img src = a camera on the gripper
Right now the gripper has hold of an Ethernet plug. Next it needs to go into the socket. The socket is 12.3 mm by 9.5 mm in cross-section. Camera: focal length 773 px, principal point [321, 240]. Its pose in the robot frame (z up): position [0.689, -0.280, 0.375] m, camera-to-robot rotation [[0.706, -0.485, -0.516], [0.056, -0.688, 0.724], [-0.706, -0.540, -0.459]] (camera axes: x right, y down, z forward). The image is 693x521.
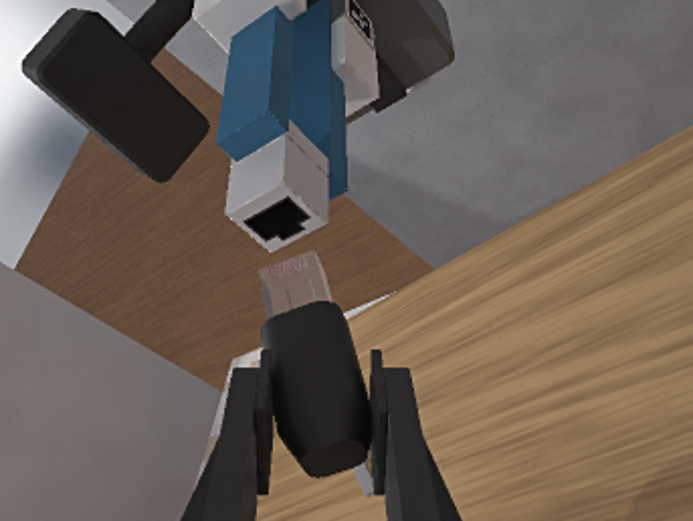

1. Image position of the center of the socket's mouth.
[276, 219]
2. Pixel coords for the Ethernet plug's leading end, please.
[291, 270]
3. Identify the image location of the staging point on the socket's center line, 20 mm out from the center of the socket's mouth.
[272, 286]
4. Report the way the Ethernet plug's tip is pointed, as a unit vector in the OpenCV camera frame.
[-0.19, -0.66, 0.72]
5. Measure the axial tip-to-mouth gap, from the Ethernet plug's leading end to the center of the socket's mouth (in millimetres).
27 mm
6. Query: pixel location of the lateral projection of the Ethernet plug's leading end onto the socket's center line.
[271, 312]
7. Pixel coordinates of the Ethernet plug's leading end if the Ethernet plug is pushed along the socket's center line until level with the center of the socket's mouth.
[294, 176]
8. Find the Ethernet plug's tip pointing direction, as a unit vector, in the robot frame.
[-0.18, 0.97, 0.16]
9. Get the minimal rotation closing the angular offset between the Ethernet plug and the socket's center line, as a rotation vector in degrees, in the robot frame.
[-5, 1, -10]
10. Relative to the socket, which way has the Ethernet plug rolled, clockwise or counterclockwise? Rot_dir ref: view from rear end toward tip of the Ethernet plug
clockwise
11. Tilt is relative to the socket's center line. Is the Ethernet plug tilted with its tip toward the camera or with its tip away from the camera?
It's tilted 5° with its tip away from the camera.
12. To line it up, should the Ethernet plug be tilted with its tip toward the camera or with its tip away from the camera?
Tilt it 5° with its tip toward the camera.
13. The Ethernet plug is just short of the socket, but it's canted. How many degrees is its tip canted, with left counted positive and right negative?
+10°
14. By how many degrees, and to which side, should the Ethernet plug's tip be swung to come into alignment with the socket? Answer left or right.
10 degrees, right
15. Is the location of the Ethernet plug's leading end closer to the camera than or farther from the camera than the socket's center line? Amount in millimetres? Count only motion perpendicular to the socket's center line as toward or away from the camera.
closer, 14 mm
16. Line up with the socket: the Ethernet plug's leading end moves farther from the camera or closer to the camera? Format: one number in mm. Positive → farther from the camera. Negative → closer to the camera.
14
